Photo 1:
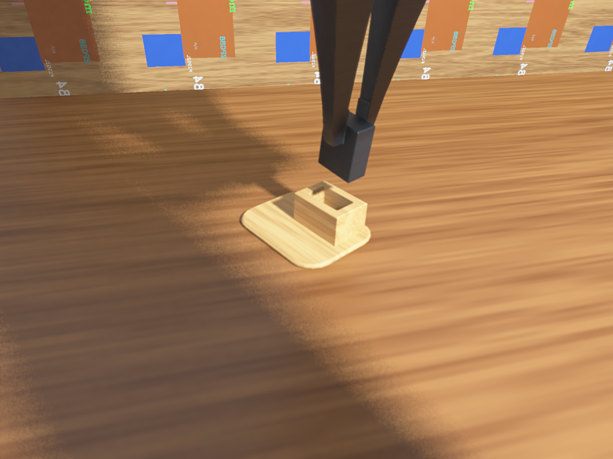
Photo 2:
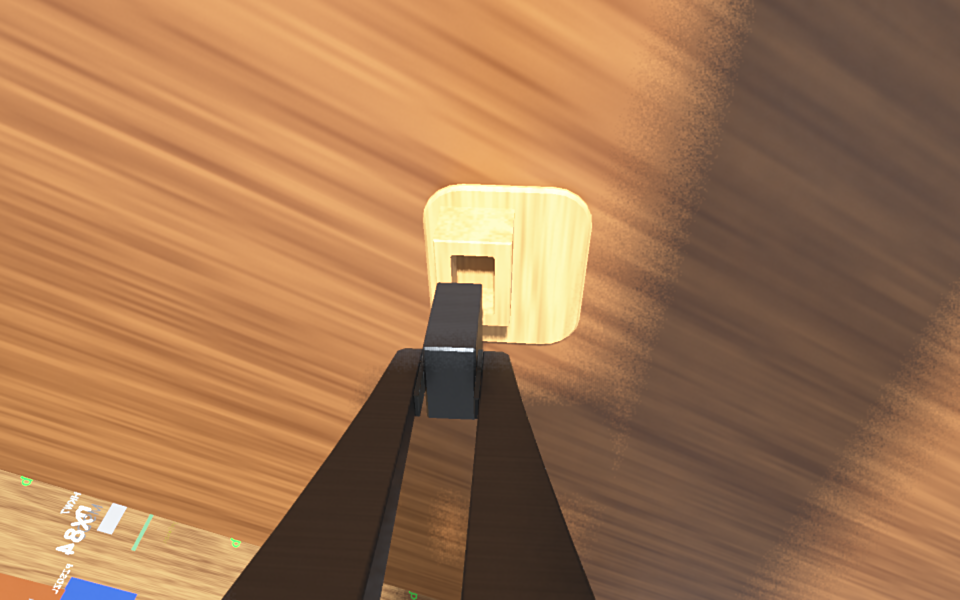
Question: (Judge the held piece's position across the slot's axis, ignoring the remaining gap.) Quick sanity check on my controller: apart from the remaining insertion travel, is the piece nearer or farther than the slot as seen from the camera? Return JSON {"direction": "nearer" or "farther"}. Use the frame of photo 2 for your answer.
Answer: {"direction": "nearer"}
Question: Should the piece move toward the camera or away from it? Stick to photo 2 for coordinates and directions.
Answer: away
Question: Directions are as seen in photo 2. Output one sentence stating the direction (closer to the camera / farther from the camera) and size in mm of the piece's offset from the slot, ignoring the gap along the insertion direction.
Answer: The piece is 4 mm closer to the camera.
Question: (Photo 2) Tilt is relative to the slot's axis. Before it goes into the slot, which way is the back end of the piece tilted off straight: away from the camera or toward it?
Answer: The back end is tilted 8° toward the camera.
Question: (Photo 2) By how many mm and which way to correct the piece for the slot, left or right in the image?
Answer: 2 mm right
